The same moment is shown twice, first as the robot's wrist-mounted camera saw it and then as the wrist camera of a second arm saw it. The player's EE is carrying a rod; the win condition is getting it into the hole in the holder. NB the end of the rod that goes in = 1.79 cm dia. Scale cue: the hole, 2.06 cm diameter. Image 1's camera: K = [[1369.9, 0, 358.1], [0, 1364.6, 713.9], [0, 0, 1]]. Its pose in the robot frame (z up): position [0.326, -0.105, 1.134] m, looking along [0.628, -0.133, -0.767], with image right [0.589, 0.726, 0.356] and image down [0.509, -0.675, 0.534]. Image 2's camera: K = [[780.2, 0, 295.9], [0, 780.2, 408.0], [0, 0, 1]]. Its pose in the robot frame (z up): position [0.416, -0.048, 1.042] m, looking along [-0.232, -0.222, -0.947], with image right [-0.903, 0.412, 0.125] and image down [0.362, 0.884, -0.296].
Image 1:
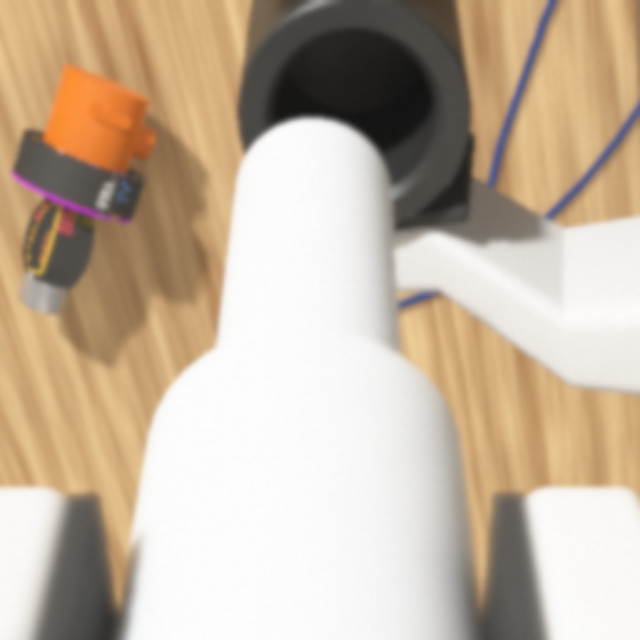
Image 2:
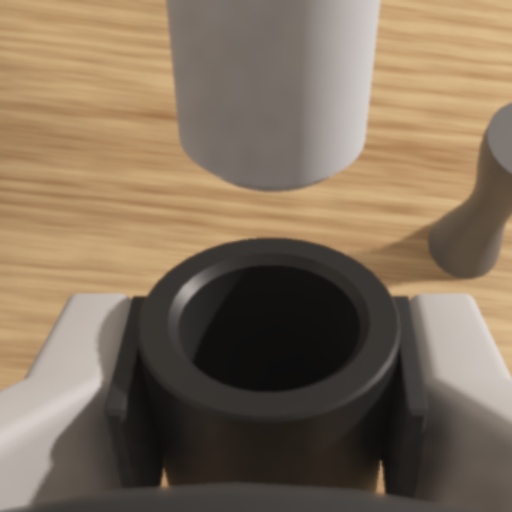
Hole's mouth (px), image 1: [354, 121]
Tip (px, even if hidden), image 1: [314, 190]
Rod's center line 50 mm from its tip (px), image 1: [307, 430]
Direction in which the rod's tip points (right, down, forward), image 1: [-0.01, -0.71, 0.71]
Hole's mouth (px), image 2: [269, 317]
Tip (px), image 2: [272, 150]
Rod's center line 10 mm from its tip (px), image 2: [272, 49]
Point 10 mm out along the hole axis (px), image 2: [267, 245]
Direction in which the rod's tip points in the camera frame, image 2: [-0.03, 0.63, 0.77]
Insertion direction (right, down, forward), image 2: [-0.01, 0.64, 0.77]
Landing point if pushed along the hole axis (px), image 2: [274, 289]
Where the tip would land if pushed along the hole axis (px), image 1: [316, 124]

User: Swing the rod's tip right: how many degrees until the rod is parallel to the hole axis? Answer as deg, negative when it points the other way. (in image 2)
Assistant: +1

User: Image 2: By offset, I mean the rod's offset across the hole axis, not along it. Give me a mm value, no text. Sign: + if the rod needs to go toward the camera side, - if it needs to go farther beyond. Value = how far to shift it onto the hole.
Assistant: 4.7

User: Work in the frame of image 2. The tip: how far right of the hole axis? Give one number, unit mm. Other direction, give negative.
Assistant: +0.7

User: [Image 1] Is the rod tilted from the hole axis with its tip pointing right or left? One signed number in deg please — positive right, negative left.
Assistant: 0
